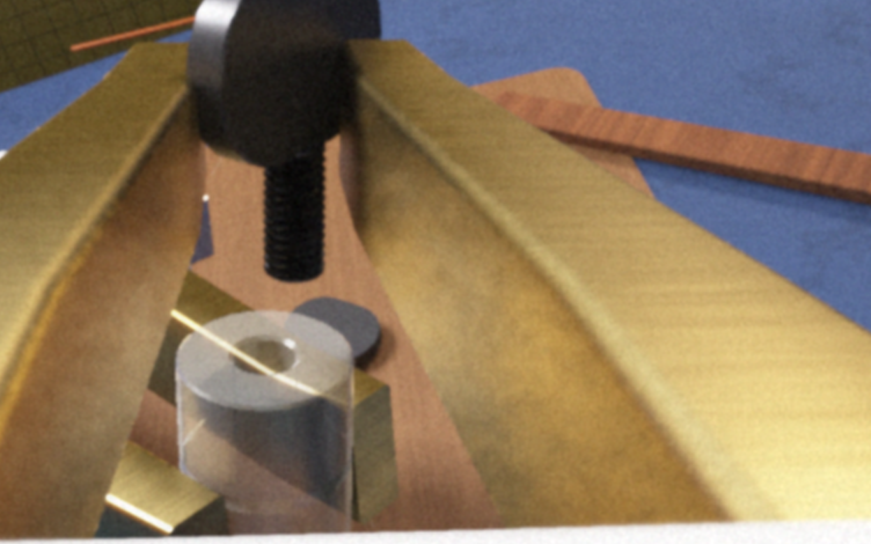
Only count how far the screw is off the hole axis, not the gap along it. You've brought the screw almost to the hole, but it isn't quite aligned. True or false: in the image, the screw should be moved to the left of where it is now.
True
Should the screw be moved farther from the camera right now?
No
